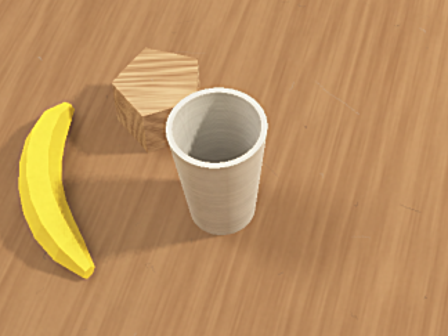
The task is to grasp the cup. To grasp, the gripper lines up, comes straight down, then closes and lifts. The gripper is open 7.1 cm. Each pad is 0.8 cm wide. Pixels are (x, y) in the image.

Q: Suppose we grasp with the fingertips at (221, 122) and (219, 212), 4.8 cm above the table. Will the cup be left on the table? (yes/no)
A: no
